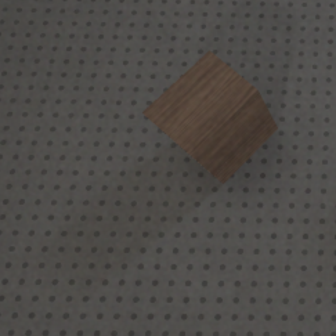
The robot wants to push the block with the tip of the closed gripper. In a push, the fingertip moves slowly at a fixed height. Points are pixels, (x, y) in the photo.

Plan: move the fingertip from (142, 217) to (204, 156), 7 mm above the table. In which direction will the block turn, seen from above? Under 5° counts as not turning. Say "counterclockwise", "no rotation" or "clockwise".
no rotation
